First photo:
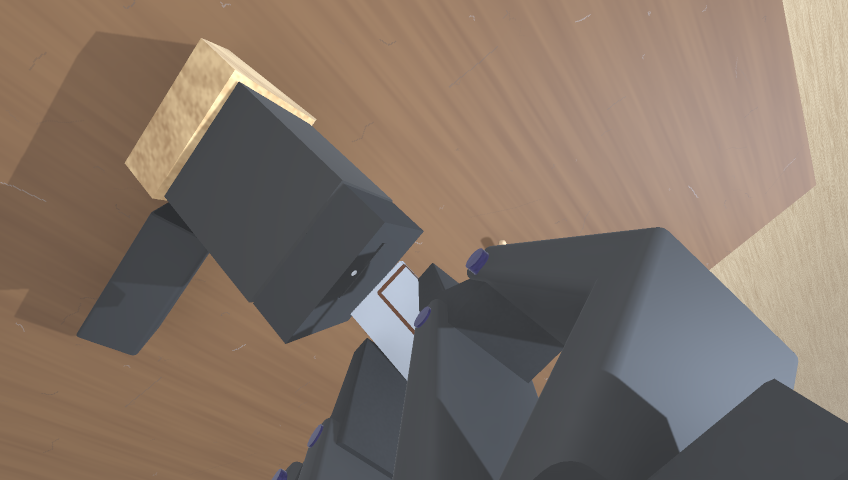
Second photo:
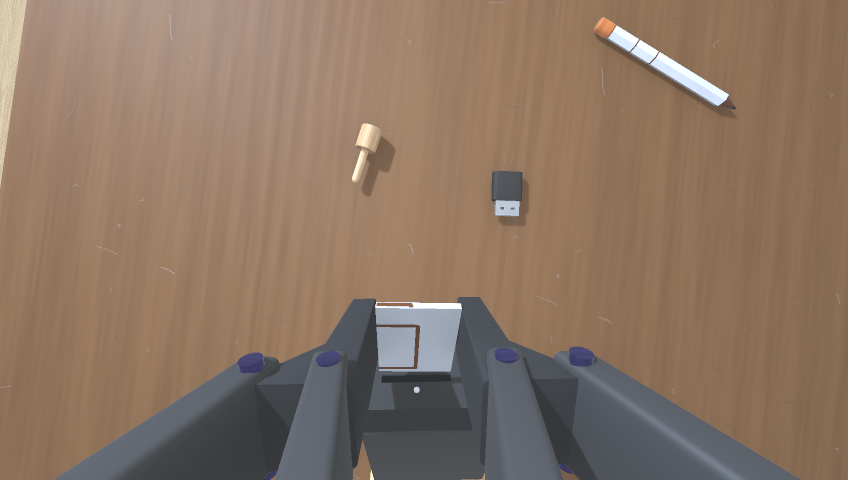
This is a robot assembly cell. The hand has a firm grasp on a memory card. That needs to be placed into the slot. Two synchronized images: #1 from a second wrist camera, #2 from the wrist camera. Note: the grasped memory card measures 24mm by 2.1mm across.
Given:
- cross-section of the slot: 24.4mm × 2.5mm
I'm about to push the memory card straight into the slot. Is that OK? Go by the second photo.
Not yet. Tilt the memory card's back end 3° to the left, pivoting on its leading end. Shift the memory card 0.8 mm further from the camera. Then push it straight in.

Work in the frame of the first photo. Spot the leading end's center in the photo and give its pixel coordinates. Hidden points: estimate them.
x=375, y=287

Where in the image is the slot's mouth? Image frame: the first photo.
x=360, y=271

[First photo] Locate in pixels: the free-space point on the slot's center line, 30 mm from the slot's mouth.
x=426, y=340

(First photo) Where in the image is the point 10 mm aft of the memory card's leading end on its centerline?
x=396, y=310

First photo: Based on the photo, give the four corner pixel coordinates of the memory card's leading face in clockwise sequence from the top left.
x=399, y=260, x=402, y=260, x=353, y=312, x=350, y=313

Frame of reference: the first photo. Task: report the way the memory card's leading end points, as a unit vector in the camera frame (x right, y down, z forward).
[-0.68, -0.69, 0.23]

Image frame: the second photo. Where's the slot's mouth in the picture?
x=416, y=377

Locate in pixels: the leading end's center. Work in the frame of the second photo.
x=415, y=368

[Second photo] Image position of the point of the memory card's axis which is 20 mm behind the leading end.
x=417, y=331

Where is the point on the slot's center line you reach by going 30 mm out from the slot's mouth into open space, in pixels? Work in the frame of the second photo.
x=415, y=326

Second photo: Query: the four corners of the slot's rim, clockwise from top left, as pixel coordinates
x=382, y=375, x=450, y=373, x=451, y=380, x=381, y=382

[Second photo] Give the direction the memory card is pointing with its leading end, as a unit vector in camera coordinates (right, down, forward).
[-0.05, 0.80, 0.60]

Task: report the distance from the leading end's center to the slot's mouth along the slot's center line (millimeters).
7.5

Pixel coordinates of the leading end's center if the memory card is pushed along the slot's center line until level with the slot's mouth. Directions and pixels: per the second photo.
x=415, y=380

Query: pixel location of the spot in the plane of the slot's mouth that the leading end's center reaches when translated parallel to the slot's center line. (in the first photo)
x=360, y=271
